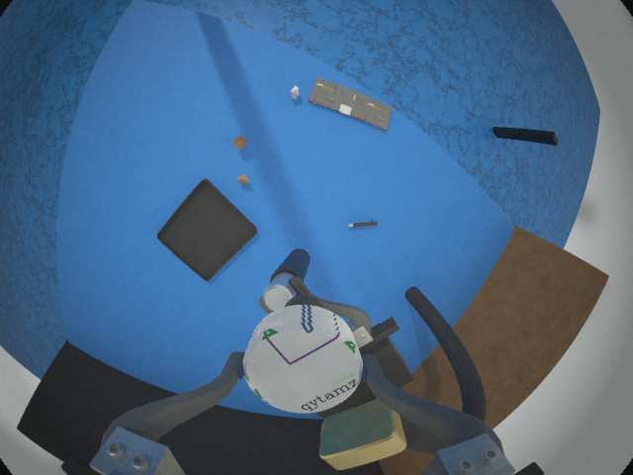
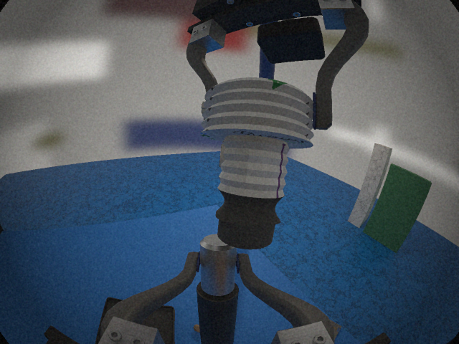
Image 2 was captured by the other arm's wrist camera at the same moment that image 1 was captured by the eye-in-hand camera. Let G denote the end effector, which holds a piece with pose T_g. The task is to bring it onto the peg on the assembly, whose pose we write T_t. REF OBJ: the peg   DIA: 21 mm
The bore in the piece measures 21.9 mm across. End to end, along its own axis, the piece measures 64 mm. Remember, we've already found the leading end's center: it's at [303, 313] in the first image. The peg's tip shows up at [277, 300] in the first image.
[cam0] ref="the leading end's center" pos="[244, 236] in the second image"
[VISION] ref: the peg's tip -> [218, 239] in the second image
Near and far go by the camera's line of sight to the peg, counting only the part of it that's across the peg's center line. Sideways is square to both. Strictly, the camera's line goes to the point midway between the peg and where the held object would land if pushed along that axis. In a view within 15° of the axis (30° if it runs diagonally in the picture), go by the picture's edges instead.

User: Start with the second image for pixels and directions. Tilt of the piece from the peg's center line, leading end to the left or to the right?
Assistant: Left
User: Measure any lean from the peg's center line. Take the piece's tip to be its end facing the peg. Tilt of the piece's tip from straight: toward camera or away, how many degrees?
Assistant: Away, 2°
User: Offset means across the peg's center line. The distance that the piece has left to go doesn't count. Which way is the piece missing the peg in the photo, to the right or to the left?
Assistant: It's missing it to the right.
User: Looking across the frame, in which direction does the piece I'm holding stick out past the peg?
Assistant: To the right.
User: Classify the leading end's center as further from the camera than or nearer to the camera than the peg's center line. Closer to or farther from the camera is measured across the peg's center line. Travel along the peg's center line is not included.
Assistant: Nearer
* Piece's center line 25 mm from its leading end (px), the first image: [303, 332]
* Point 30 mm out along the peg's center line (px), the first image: [266, 319]
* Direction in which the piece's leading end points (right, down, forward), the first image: [-0.04, -0.11, 0.99]
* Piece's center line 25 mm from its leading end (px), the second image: [251, 184]
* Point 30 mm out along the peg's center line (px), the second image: [220, 186]
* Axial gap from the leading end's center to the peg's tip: 8.1 mm
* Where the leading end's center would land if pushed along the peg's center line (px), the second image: [243, 251]
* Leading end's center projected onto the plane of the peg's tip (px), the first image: [304, 308]
